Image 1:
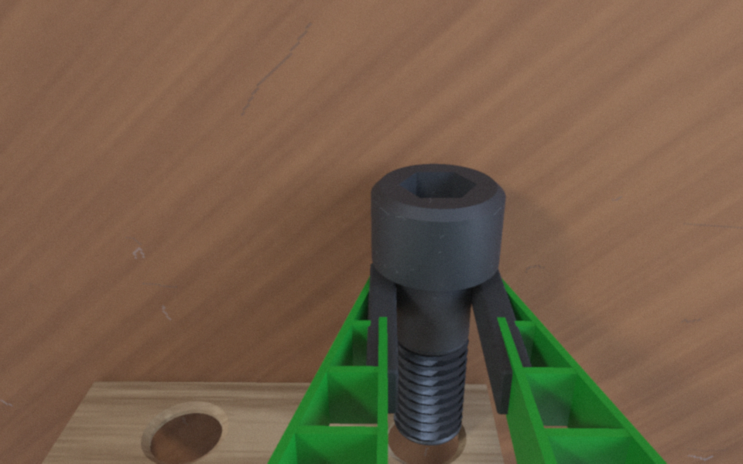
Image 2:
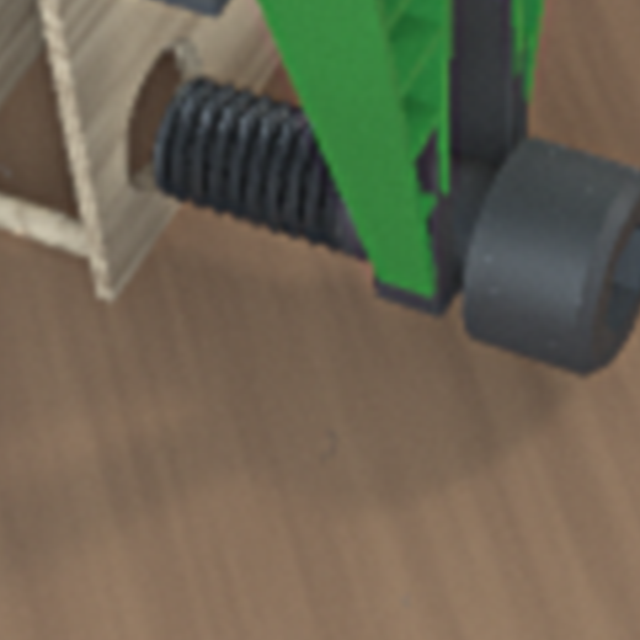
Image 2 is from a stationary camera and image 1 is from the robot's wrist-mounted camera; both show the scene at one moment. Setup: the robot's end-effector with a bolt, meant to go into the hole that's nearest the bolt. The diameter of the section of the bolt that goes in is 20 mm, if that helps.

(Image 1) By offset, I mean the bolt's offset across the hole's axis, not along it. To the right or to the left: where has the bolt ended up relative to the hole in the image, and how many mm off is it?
To the right, 1 mm

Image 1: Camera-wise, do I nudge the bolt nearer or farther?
nearer

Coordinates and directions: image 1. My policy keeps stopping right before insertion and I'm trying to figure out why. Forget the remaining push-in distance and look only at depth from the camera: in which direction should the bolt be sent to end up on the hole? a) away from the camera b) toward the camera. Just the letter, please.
b

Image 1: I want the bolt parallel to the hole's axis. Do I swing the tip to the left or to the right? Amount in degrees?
0 degrees
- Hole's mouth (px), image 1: (423, 433)
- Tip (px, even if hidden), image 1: (427, 420)
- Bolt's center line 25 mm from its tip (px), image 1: (430, 350)
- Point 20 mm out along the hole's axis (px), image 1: (425, 379)
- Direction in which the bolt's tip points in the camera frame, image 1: [0.01, 0.89, 0.45]
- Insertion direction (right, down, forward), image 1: [0.01, 0.89, 0.45]
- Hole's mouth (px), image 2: (164, 115)
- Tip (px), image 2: (181, 134)
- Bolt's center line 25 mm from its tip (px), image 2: (327, 181)
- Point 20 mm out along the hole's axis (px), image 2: (280, 152)
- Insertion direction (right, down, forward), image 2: [-0.89, -0.26, 0.39]
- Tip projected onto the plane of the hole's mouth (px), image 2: (161, 128)
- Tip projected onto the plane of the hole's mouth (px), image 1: (427, 429)

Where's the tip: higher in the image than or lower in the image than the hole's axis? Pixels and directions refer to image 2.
Lower
